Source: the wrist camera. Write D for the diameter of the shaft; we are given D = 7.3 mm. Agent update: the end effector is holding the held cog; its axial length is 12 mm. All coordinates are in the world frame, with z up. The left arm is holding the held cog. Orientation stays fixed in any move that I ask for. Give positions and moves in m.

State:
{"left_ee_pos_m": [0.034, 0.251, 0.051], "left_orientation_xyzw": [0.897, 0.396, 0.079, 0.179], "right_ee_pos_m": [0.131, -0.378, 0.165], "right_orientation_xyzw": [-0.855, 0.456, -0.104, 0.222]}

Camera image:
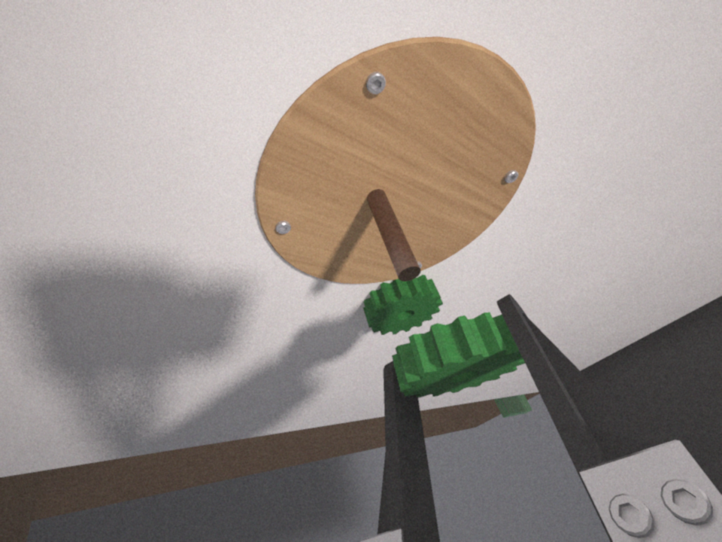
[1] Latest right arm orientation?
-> [-0.855, 0.456, -0.104, 0.222]

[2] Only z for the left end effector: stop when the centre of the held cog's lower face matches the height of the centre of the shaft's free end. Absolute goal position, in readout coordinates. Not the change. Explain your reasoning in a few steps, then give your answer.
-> Now at [0.034, 0.251, 0.051]
Move by [0.000, 0.000, -0.015]
x: 0.034 + 0.000 = 0.034
y: 0.251 + 0.000 = 0.251
z: 0.051 - 0.015 = 0.036
So: [0.034, 0.251, 0.036]
